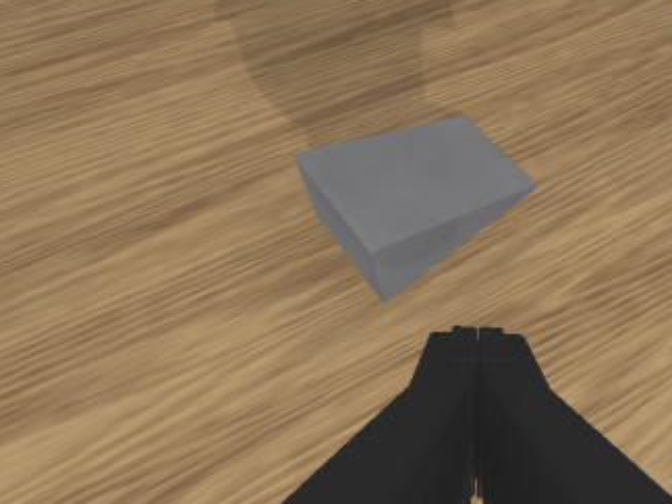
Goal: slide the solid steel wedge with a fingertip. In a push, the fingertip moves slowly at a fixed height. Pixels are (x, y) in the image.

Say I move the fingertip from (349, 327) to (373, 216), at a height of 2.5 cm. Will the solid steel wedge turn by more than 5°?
No.
